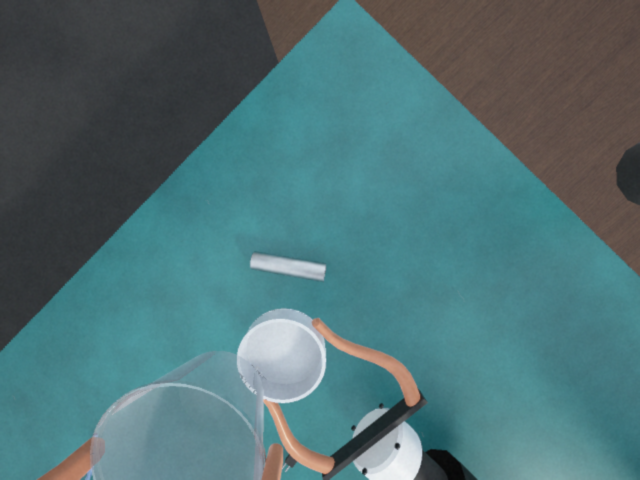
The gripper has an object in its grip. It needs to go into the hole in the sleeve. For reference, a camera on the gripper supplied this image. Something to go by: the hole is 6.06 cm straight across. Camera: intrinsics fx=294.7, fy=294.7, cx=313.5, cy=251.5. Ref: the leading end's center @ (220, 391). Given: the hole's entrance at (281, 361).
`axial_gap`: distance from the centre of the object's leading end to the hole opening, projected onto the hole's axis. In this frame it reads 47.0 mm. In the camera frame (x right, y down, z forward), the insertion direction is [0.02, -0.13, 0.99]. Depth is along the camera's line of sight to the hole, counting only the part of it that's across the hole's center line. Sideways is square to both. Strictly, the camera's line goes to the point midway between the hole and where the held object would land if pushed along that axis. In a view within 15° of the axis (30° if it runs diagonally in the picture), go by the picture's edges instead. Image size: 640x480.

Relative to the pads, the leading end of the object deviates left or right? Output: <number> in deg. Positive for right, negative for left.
1
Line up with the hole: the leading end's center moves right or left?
right
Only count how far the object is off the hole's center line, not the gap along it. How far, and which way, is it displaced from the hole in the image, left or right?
29 mm left
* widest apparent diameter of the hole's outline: 82 px
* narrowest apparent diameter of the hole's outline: 77 px
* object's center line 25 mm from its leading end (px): (202, 422)
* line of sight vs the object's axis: 37 deg
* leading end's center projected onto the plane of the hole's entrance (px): (241, 353)
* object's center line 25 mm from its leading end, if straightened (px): (203, 422)
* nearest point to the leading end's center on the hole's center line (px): (270, 402)
